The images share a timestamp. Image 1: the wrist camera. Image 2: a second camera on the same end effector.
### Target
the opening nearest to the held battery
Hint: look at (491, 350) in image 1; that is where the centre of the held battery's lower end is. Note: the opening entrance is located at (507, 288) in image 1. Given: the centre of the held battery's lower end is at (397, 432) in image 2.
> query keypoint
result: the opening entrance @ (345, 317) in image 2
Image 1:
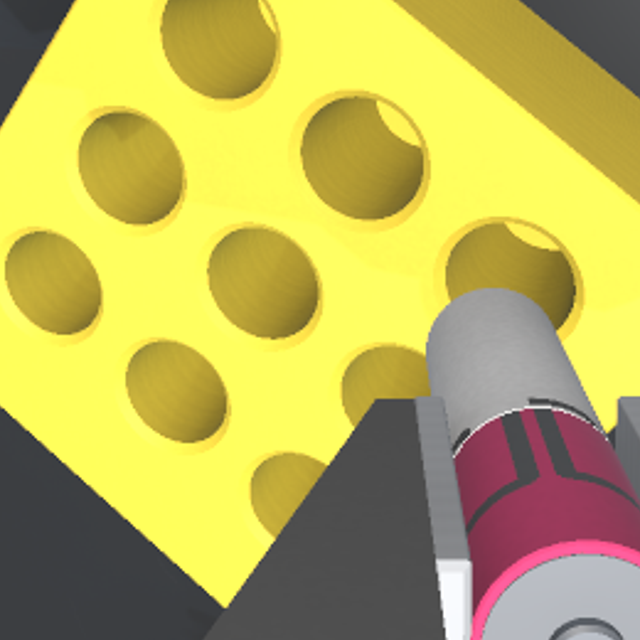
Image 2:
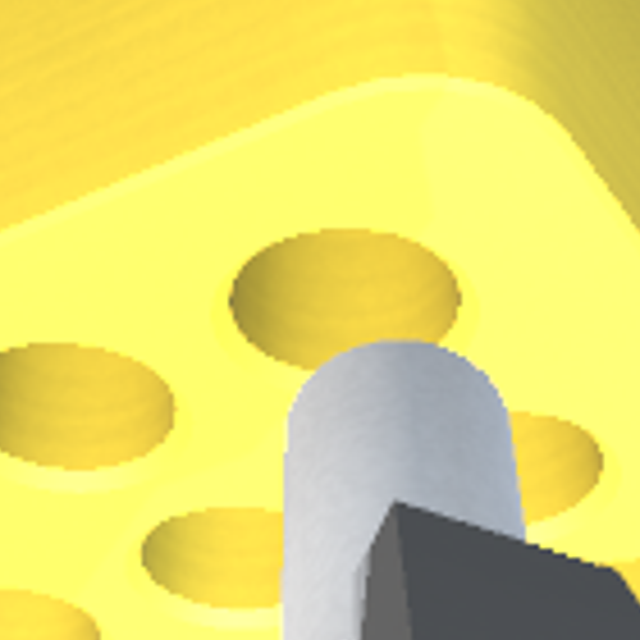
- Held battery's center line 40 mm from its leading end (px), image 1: (556, 559)
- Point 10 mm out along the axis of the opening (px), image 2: (347, 441)
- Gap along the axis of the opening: 8.4 mm
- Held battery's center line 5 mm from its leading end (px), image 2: (400, 477)
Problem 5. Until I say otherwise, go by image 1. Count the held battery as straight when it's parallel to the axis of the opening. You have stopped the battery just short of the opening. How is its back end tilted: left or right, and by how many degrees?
Right, 14°
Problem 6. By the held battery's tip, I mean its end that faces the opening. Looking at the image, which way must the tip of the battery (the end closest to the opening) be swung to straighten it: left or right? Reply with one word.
right
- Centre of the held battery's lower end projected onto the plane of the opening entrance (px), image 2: (393, 329)
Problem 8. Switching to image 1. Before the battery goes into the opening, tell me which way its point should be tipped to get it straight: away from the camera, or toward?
Toward
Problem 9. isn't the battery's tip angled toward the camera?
no
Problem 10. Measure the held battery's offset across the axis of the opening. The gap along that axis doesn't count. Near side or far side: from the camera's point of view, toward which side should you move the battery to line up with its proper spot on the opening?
Near side
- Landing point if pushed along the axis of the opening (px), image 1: (506, 315)
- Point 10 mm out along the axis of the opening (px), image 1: (488, 328)
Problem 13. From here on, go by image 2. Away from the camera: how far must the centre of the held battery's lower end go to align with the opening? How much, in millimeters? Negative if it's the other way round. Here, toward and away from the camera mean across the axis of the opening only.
-1.4
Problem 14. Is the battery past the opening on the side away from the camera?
Yes
